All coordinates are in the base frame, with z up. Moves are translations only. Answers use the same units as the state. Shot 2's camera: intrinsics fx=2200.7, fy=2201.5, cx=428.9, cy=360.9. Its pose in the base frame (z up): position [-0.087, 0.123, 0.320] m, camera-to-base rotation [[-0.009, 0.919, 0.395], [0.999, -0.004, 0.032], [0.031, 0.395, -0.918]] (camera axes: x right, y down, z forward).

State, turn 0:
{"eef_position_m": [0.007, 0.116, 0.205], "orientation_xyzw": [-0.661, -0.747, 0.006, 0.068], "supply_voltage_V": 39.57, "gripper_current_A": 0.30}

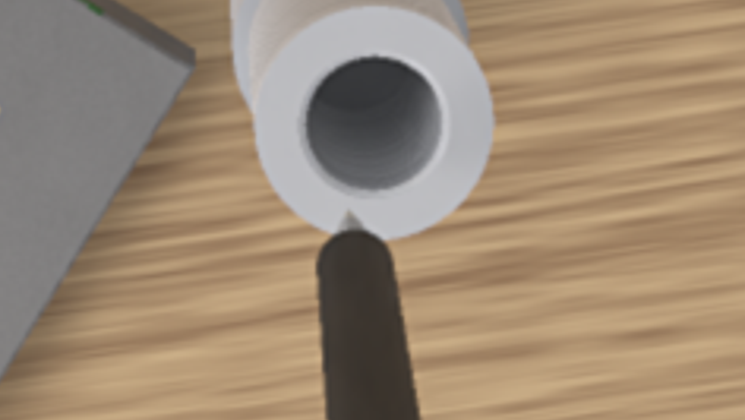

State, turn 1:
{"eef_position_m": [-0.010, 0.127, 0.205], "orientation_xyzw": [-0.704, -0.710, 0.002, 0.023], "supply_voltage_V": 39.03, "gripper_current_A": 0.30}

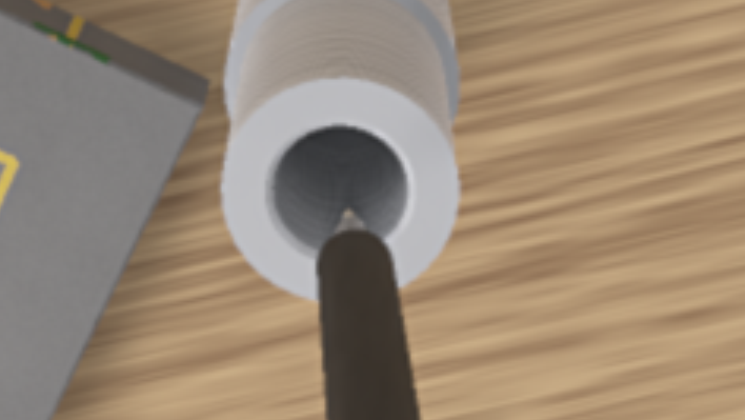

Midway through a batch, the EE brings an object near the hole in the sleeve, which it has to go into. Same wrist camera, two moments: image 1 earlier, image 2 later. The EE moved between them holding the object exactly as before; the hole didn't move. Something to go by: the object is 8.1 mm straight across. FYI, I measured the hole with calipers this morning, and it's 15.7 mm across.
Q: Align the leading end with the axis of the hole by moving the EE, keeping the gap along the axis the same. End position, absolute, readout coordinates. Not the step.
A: [-0.010, 0.126, 0.205]
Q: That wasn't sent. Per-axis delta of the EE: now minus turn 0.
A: [-0.017, 0.011, 0.000]
